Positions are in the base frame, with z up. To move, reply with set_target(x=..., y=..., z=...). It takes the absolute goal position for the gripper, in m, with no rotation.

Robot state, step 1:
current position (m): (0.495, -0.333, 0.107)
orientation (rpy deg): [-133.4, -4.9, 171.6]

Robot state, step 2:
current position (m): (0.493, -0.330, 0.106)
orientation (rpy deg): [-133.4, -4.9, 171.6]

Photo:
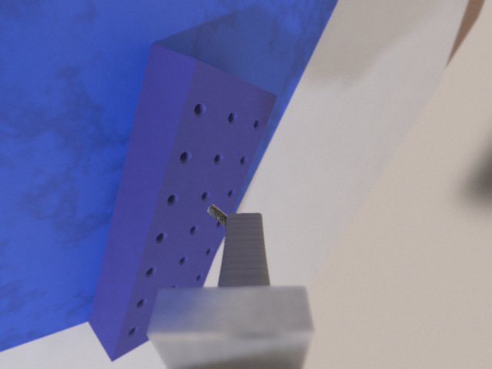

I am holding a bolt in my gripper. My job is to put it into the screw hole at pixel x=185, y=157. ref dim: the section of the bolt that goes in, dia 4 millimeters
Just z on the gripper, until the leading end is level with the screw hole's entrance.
set_target(x=0.493, y=-0.330, z=0.081)
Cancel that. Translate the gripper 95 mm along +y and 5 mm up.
set_target(x=0.493, y=-0.235, z=0.111)
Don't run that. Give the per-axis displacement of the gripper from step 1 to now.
(-0.002, 0.003, -0.001)
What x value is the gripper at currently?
0.493 m
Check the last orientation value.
[-133.4, -4.9, 171.6]
